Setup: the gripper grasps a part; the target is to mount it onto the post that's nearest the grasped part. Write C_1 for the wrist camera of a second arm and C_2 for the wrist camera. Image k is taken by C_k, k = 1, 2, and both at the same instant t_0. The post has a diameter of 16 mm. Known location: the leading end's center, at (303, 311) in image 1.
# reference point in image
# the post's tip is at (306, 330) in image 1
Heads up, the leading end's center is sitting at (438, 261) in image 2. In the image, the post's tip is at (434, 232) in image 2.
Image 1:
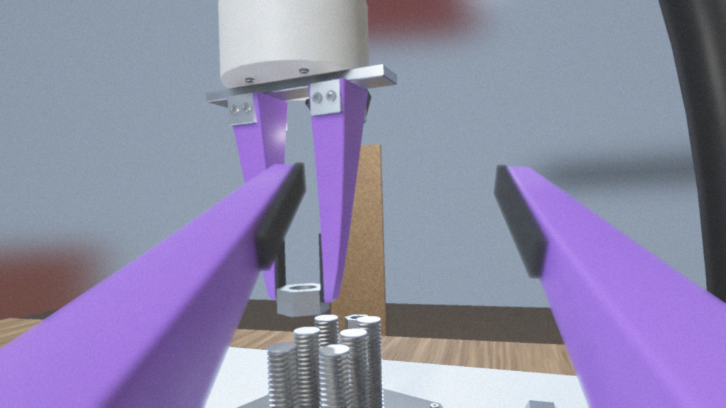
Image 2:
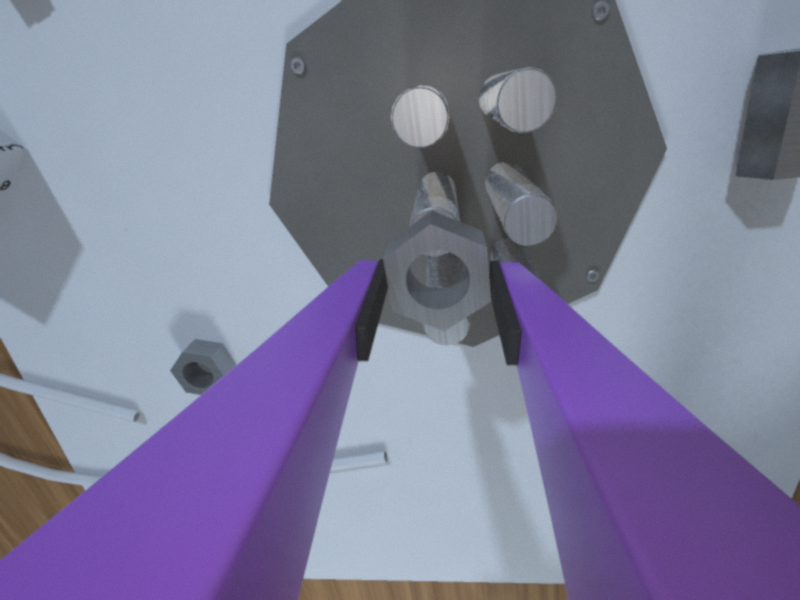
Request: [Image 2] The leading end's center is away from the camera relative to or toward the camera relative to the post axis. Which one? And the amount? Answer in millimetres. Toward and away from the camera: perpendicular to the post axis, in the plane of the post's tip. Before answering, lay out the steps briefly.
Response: Image 2: leading end at (438, 261), post at (434, 232)
Image 1: leading end at (303, 311), post at (306, 330)
Let g be the gap along the axis, d the offset away from image 2's camera, and s the offset to the right in image 2
s ≈ 1.3 mm
In image 2 it looks 7.9 mm out along the axis: 0.29 g + 0.96 d - 0.02 s = 7.9
In image 1 it looks 10.5 mm out along the axis: 0.97 g - 0.2 d - 0.13 s = 10.5
Solving: g = 12.0 mm, d = 4.6 mm
Answer: 4.6 mm away
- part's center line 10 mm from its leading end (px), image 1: (303, 293)
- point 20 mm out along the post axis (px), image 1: (305, 295)
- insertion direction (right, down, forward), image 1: [0.03, 1.00, 0.00]
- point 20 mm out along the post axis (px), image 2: (433, 255)
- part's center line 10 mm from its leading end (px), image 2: (437, 275)
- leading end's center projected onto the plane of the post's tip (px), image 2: (438, 247)
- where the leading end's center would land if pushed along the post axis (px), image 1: (304, 332)
